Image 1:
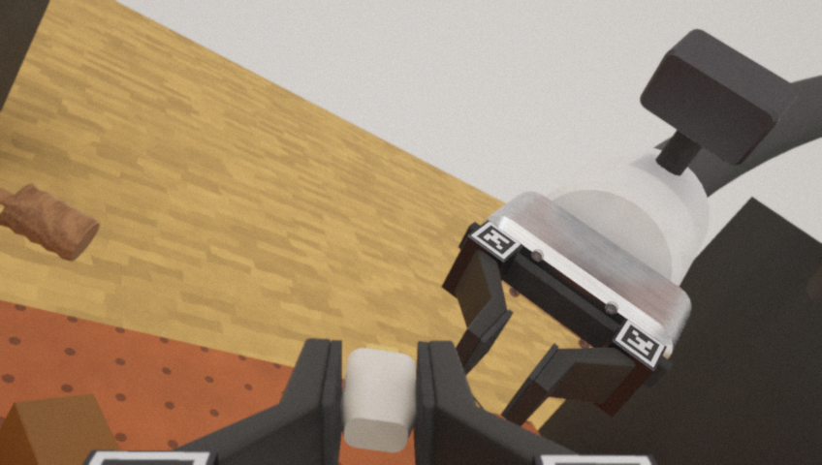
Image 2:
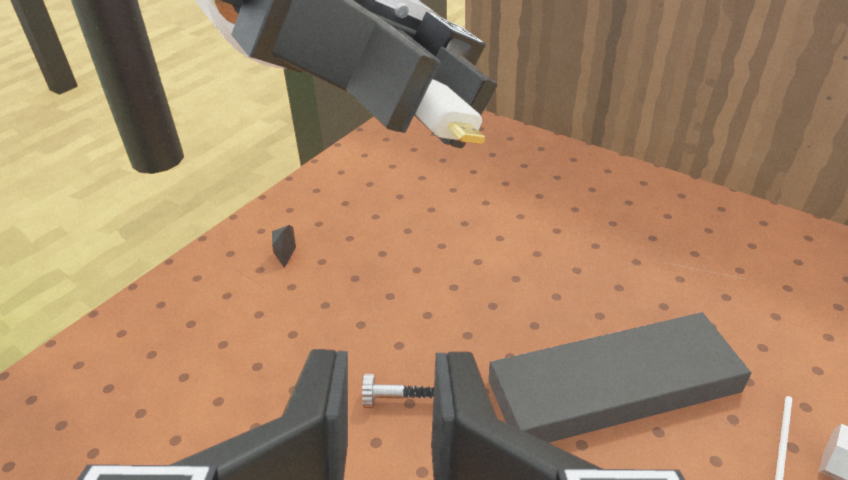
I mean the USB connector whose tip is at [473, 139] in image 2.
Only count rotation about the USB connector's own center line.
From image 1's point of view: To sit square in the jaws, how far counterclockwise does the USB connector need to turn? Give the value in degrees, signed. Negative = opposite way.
+7.5

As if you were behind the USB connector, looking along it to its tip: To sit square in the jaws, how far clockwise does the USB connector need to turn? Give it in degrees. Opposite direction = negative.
-7.5
